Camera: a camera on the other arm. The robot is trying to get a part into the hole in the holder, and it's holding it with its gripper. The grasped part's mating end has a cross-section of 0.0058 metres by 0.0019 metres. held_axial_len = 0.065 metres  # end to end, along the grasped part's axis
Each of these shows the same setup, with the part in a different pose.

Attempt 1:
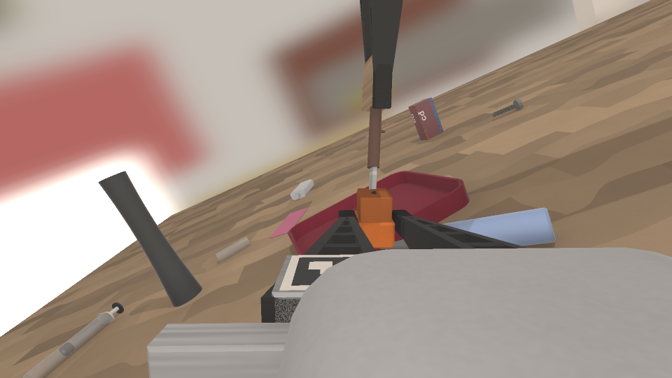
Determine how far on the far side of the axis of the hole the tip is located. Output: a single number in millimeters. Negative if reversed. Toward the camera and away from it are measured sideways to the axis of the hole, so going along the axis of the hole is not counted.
1.9
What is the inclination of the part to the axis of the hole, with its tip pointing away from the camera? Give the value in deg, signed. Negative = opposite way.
-20.6
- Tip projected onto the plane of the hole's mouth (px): (372, 191)
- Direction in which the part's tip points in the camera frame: [-0.06, 0.99, -0.12]

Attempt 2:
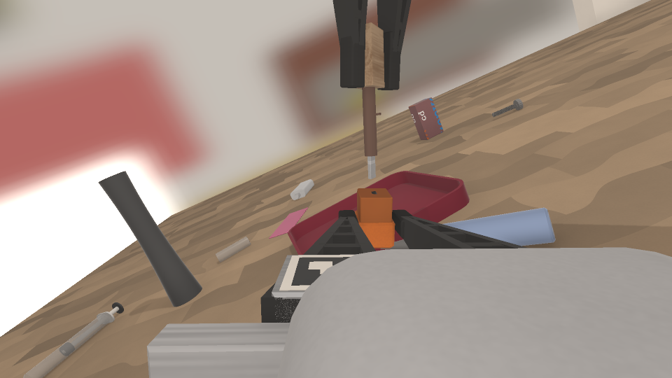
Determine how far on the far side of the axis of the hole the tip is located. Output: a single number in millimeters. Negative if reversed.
-0.3
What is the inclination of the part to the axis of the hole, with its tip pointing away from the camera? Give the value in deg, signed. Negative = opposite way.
-2.4
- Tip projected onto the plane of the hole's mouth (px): (371, 192)
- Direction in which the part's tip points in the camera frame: [0.06, 0.98, 0.18]

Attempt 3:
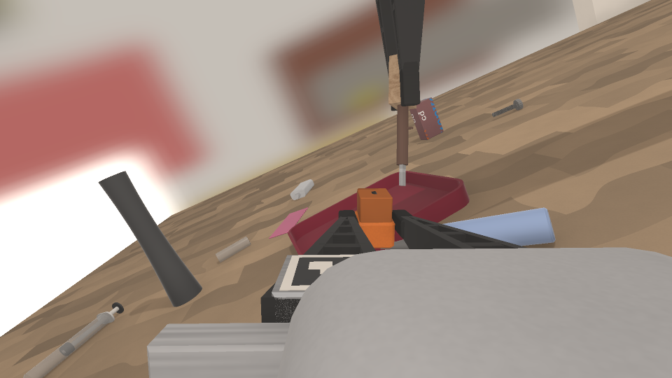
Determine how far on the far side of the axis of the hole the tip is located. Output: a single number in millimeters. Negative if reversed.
13.8
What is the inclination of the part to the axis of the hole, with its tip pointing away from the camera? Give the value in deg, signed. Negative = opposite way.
-15.7
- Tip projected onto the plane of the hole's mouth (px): (402, 187)
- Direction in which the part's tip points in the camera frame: [-0.02, 1.00, -0.04]

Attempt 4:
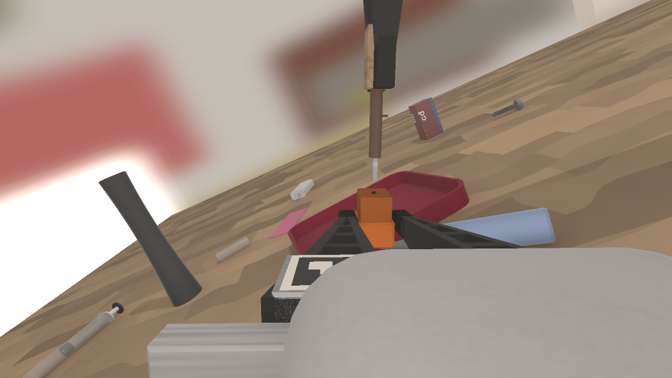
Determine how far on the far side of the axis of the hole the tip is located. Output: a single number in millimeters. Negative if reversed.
0.0
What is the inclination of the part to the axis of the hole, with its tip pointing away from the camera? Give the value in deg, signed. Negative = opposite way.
0.0
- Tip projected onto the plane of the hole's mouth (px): (374, 192)
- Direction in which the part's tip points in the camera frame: [0.00, 0.97, 0.23]

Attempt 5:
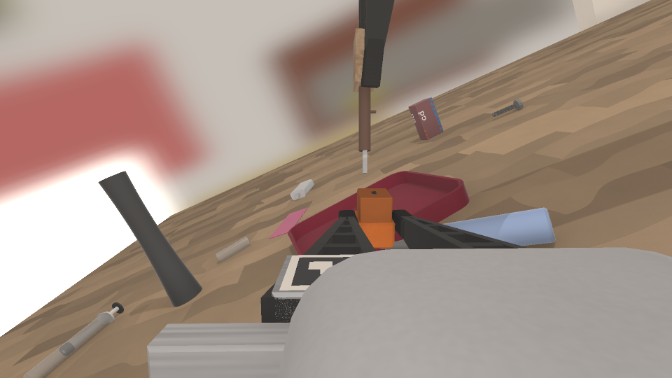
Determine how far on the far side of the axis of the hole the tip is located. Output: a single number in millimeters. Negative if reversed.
-0.6
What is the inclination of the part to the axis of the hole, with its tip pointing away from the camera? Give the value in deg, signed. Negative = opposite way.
-15.7
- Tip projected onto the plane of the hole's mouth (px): (364, 192)
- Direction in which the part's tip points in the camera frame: [-0.01, 1.00, -0.04]
